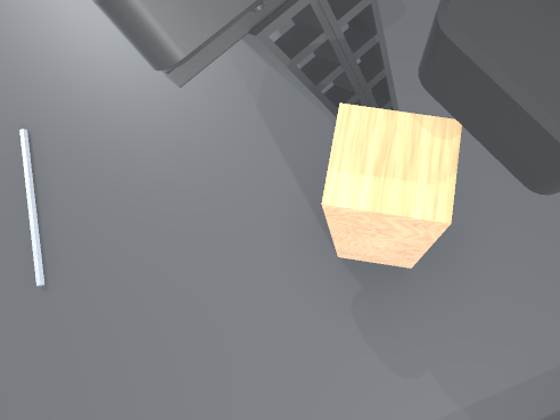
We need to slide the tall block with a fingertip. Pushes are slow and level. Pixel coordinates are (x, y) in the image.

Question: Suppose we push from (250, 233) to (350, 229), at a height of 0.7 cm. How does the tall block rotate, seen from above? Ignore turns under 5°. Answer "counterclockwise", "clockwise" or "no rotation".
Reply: no rotation
